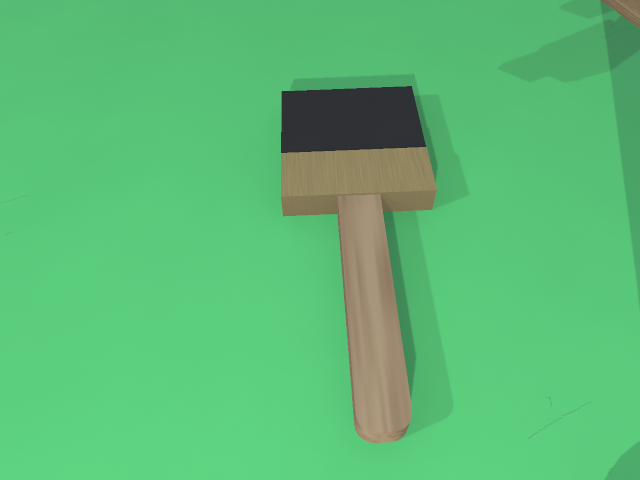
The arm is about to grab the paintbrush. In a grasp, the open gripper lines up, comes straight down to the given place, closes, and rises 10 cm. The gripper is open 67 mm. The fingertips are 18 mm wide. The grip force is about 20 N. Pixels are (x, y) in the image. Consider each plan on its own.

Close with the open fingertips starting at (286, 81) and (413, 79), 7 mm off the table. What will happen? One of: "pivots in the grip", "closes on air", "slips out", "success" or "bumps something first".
closes on air

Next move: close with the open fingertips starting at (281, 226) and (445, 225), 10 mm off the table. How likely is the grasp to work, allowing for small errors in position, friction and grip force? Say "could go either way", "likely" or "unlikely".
could go either way

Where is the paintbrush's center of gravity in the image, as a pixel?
(356, 189)
